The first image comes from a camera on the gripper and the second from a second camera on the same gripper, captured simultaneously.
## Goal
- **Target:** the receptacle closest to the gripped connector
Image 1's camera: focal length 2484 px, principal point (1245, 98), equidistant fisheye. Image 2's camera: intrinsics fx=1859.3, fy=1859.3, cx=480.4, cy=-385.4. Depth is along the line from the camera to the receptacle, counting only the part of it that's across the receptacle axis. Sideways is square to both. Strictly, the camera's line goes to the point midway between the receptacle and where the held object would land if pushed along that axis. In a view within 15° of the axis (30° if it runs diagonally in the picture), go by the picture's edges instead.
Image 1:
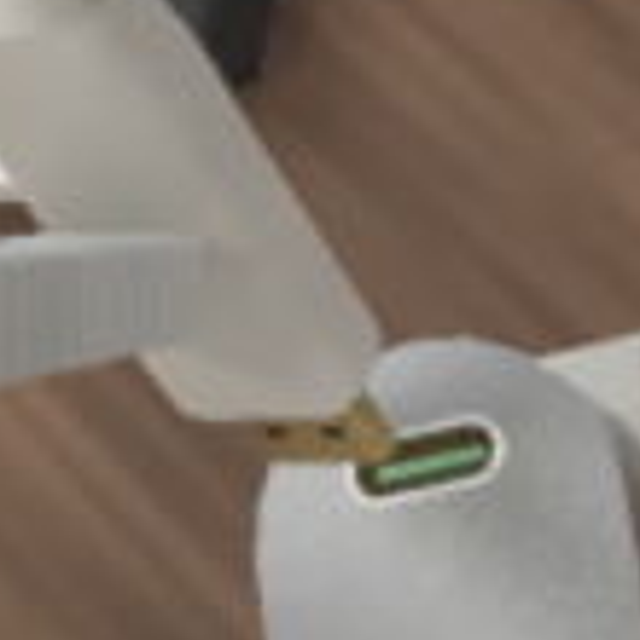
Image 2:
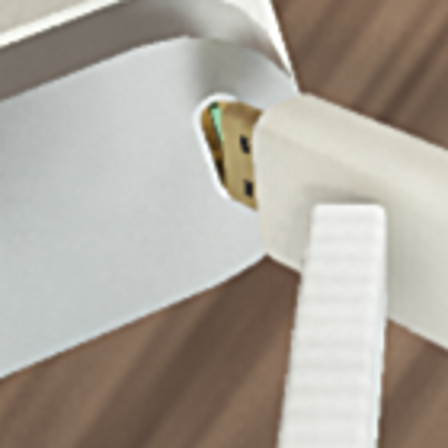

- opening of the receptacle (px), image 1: (424, 461)
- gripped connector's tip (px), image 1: (336, 449)
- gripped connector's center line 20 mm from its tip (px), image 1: (170, 215)
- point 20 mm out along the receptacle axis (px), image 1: (271, 386)
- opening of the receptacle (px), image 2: (228, 146)
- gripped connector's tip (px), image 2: (234, 149)
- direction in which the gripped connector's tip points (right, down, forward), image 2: [-0.68, -0.06, 0.73]
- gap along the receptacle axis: 5.7 mm
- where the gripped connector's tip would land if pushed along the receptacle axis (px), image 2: (220, 115)
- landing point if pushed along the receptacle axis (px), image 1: (377, 468)
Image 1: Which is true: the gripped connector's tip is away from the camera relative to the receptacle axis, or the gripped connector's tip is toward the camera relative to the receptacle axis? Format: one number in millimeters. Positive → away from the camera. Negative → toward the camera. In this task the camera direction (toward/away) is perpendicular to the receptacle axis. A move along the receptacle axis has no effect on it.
2.5
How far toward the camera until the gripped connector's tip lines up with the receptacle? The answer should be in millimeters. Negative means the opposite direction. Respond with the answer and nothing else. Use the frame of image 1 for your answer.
2.5
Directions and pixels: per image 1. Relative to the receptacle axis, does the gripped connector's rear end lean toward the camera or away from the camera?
away
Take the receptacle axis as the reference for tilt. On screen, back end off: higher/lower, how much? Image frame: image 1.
Higher, 21°
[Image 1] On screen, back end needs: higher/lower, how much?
Lower, 21°
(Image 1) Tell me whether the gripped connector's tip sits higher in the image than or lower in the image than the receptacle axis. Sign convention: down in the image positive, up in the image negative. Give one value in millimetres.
1.6
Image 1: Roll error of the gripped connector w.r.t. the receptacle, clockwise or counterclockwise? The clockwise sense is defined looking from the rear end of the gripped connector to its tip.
clockwise
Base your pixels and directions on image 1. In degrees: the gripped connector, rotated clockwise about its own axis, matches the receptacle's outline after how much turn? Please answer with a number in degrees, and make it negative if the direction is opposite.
-14
